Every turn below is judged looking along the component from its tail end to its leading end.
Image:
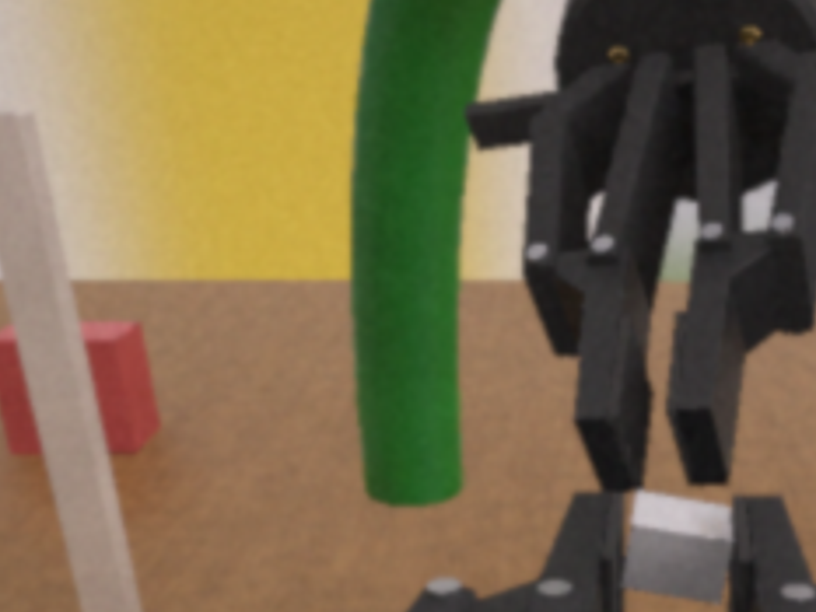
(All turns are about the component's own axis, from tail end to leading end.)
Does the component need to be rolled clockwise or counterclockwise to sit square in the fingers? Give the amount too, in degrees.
counterclockwise, 9 deg
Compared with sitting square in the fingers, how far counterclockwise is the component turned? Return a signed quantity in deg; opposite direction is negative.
-9
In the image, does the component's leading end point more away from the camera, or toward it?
away
